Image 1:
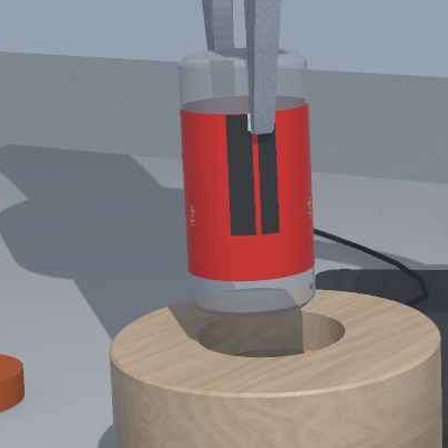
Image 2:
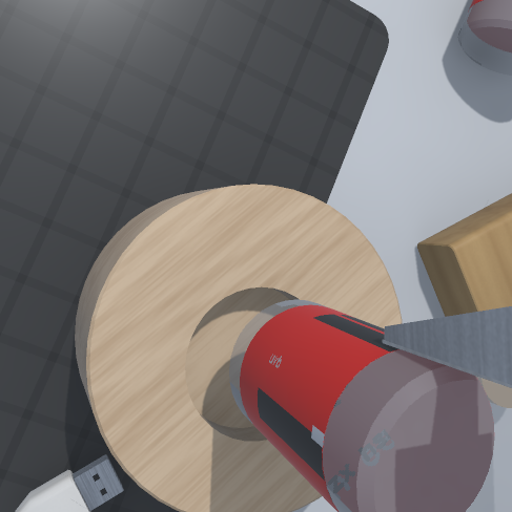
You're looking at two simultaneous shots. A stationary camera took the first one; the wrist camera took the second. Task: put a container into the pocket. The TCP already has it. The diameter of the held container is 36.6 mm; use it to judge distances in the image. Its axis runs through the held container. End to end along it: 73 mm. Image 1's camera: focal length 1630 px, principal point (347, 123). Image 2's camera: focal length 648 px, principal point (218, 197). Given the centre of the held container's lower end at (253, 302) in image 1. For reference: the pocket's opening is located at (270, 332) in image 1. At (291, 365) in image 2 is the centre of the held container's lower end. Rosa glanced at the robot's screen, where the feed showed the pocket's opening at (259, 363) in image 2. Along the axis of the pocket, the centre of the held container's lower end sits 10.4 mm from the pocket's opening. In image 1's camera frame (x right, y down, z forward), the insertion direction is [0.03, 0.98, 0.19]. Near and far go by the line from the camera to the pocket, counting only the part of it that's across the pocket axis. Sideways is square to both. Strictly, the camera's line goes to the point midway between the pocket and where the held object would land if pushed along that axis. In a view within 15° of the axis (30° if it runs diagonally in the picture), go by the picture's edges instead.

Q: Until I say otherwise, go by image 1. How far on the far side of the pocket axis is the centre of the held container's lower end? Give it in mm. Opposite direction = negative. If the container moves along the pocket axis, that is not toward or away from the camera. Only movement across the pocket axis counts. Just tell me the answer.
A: -2.6
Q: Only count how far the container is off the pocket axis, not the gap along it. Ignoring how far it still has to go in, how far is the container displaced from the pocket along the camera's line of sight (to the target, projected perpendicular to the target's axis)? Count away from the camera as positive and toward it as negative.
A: -2.6 mm
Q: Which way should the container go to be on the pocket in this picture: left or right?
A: right
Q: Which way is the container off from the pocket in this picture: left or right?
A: left
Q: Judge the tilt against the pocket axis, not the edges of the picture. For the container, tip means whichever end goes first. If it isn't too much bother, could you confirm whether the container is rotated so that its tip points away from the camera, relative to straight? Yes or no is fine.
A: No
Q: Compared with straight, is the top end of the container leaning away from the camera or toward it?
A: Away
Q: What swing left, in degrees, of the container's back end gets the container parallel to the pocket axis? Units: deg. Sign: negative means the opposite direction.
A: 0
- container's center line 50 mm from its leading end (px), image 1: (245, 132)
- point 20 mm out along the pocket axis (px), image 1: (268, 267)
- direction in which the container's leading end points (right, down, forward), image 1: [0.03, 0.99, 0.15]
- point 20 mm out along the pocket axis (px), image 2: (286, 380)
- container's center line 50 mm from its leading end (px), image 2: (389, 430)
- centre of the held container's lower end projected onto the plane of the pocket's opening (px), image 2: (276, 357)
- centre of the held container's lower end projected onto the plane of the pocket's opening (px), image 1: (254, 336)
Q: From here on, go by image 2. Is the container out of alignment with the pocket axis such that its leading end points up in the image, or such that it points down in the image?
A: up
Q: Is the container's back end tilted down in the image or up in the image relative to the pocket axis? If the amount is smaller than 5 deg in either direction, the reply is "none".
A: none
